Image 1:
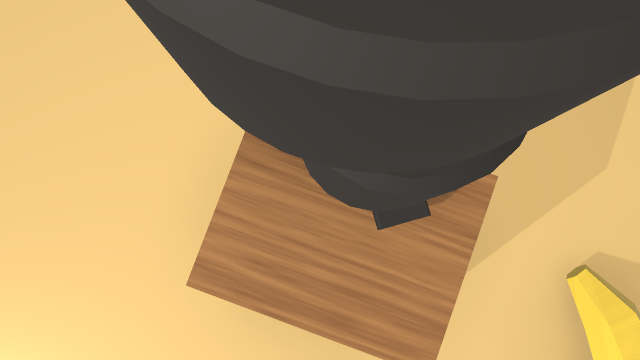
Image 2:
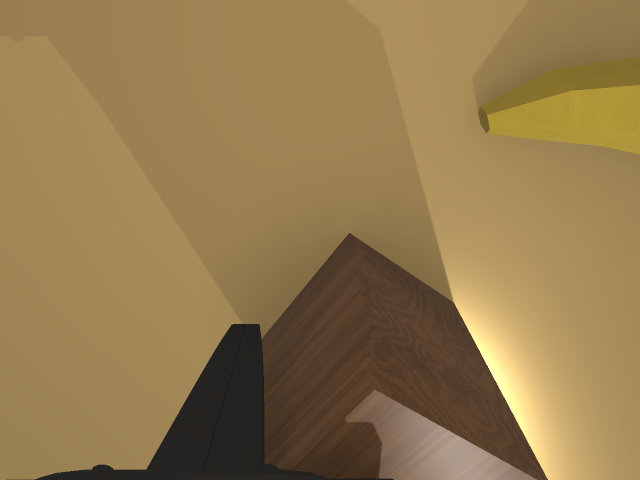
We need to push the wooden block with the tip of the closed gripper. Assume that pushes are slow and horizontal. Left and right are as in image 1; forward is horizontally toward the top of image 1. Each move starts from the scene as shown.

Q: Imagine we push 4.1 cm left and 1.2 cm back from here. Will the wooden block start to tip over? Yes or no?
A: No

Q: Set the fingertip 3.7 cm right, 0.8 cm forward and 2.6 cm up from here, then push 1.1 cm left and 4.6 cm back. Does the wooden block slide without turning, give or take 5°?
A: No
